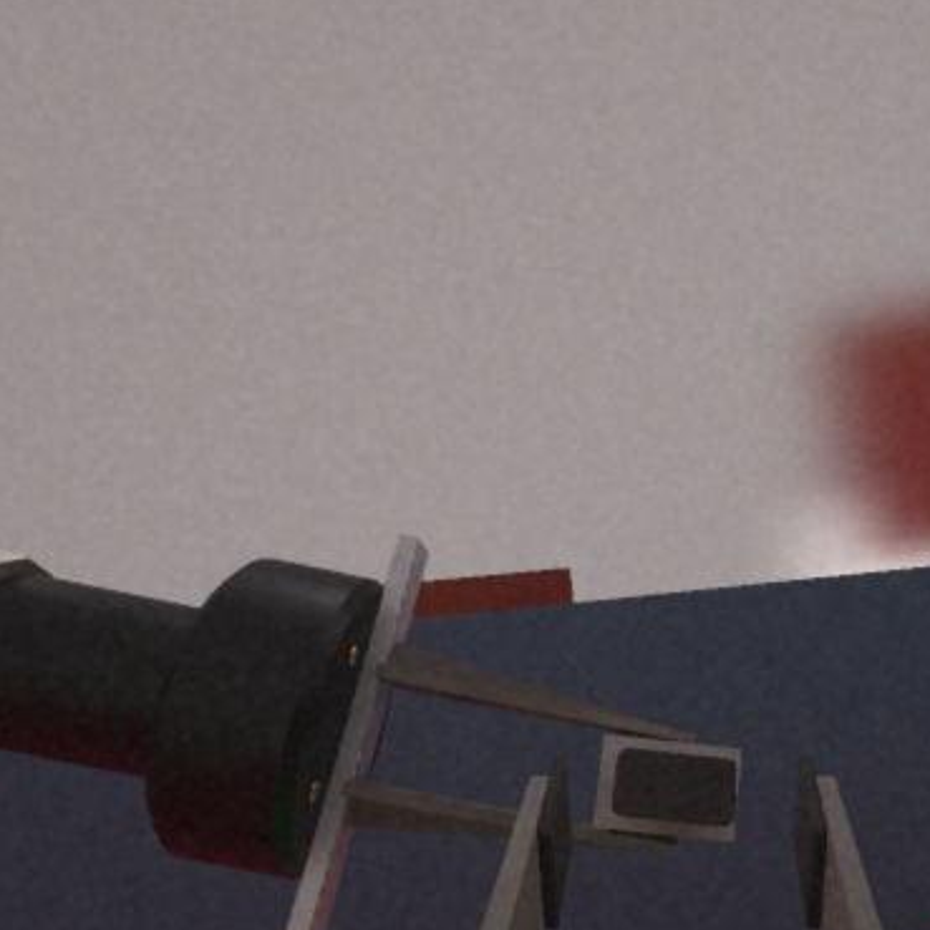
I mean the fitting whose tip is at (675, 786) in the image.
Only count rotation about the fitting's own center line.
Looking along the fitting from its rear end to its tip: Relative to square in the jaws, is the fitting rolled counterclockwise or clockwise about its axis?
Clockwise

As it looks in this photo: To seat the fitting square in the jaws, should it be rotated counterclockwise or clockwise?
Clockwise
